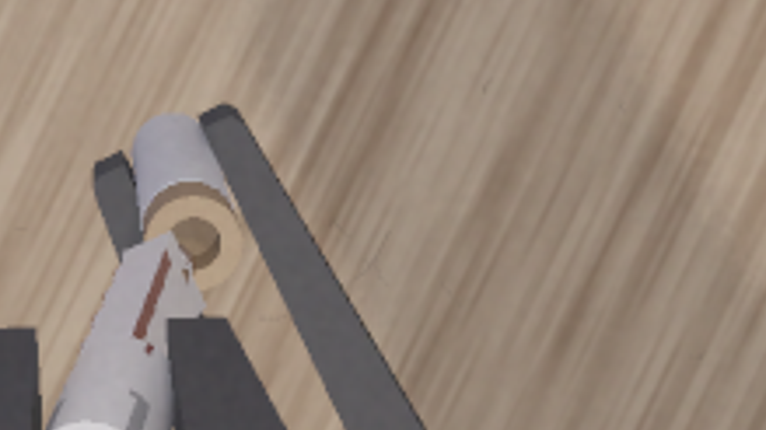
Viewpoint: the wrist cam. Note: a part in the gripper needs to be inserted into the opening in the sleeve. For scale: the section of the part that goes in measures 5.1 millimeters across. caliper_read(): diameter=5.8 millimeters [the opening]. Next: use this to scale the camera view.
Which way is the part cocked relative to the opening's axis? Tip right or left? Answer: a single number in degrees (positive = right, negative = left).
8
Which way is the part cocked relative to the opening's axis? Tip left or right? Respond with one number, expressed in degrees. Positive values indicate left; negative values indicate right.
-8
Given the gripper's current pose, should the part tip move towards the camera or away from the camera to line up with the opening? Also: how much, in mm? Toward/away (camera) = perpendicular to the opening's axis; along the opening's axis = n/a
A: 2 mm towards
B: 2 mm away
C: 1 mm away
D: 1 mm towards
B
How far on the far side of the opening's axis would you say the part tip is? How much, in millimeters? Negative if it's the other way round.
-2
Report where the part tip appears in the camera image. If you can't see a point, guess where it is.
(170, 263)
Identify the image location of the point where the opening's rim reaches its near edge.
(188, 217)
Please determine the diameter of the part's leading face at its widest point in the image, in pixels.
42
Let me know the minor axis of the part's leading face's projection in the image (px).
40
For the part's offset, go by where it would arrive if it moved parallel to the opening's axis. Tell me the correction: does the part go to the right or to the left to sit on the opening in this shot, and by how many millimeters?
To the right, 3 millimeters
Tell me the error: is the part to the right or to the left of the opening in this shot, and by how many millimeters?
To the left, 3 millimeters
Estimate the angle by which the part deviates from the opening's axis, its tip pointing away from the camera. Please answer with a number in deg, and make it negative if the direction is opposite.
3
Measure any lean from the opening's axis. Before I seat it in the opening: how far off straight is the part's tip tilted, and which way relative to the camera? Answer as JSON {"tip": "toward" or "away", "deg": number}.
{"tip": "away", "deg": 3}
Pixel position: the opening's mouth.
(193, 243)
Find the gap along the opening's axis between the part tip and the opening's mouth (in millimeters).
12
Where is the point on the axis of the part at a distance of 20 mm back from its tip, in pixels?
(148, 323)
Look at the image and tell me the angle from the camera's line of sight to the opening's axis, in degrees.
17
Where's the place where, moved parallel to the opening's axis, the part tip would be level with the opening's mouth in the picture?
(164, 229)
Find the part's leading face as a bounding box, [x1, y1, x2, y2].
[149, 242, 191, 284]
